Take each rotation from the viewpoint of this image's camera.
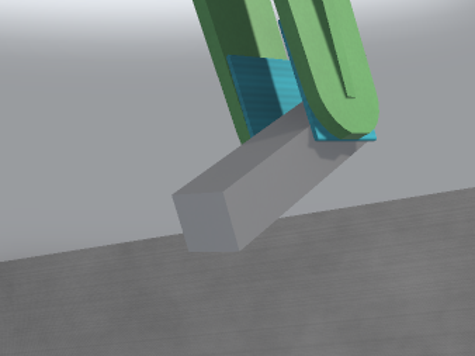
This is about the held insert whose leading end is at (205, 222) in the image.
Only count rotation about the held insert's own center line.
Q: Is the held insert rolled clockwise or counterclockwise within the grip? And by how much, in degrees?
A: clockwise, 20°

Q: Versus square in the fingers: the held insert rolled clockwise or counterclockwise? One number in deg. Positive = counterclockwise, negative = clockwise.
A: -20
